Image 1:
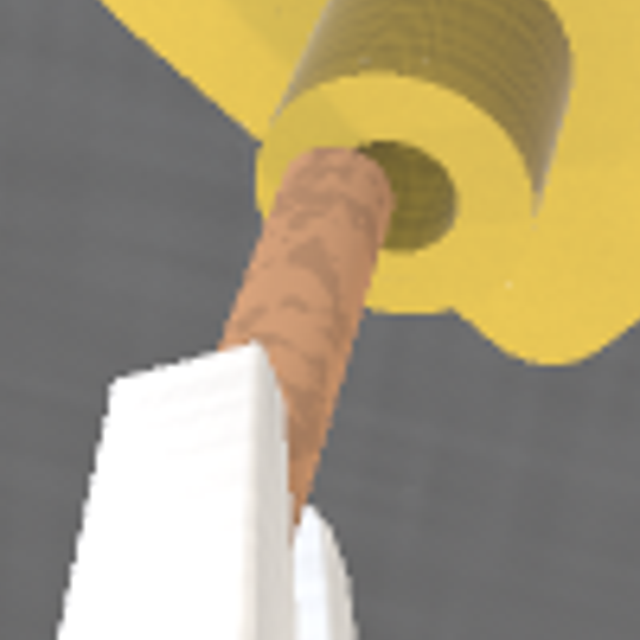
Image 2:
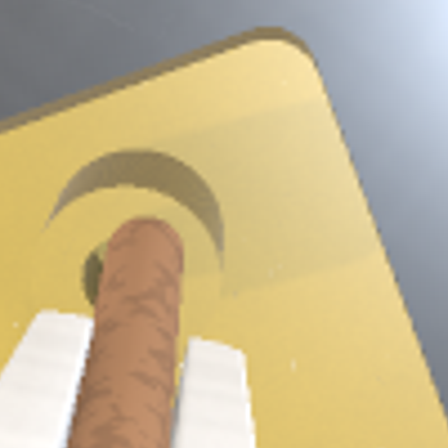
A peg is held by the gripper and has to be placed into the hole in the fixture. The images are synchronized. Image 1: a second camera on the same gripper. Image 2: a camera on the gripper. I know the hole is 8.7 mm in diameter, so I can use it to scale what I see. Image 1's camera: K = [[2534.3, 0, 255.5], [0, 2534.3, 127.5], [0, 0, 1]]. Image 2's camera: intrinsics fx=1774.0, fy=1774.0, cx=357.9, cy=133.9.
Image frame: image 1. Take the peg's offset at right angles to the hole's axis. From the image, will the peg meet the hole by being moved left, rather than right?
No

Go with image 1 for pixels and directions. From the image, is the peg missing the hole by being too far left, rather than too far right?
Yes
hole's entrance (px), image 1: [393, 197]
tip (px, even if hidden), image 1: [338, 189]
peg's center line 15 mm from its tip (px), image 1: [297, 314]
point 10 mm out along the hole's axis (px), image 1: [361, 283]
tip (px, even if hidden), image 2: [145, 250]
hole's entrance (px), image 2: [126, 278]
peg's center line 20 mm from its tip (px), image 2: [135, 322]
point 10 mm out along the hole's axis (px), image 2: [118, 308]
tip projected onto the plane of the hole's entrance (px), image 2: [146, 249]
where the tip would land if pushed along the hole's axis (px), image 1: [339, 186]
